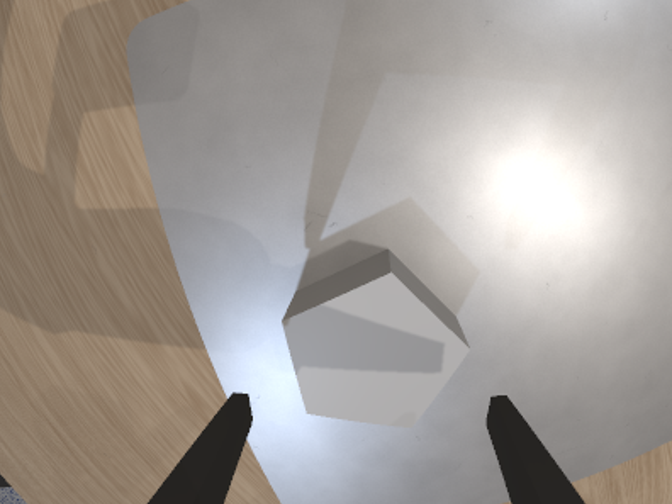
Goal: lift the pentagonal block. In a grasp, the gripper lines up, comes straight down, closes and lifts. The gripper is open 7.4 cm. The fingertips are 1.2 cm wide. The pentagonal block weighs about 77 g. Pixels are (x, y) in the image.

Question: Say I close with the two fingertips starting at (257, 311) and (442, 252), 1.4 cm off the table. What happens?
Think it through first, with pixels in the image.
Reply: Way in: clear.
The fingers overlap it by 1.4 cm from their tips.
Width at the pads: 4.7 cm
Once gripped, the pads press on it about 20° from head-on.
Weight: about 77 g
Center of mass: (372, 344), 2.7 cm horizontally from the middle of where it's gripped
The pads can hold that.
Answer: It's held firmly, and lifts cleanly.
